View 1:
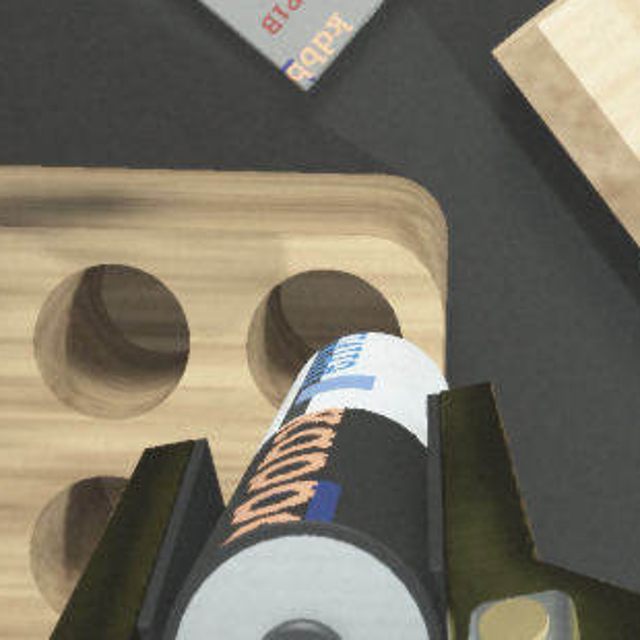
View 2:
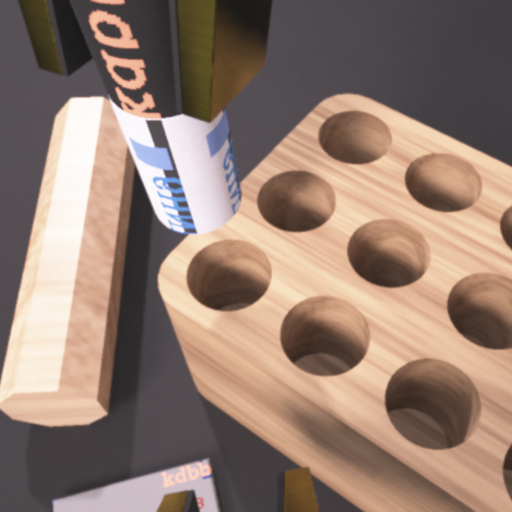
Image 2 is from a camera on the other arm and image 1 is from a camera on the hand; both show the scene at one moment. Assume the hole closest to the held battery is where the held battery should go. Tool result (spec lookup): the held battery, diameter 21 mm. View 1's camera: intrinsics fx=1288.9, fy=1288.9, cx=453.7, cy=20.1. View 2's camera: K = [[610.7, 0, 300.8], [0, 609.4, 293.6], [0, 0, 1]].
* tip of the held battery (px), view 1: (370, 415)
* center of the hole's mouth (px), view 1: (324, 347)
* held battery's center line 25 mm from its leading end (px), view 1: (354, 476)
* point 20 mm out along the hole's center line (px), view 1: (308, 388)
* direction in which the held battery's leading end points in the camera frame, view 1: [0.01, 0.04, 1.00]
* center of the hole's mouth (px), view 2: (229, 274)
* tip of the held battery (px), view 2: (198, 198)
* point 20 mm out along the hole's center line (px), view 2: (221, 229)
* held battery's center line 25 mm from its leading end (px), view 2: (176, 124)
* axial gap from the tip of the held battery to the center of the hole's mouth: 23.5 mm
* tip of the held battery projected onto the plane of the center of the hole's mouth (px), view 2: (210, 253)
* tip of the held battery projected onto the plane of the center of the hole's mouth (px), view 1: (382, 363)
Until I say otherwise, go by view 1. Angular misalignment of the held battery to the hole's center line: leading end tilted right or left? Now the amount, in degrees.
1.1° right
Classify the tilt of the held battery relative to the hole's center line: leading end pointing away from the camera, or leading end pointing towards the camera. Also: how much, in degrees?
3.2° away
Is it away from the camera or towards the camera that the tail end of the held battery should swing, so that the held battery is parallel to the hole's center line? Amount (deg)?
3.2° away
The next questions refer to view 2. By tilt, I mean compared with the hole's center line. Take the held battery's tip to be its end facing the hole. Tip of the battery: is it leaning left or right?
Right.
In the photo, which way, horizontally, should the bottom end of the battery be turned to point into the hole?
Left
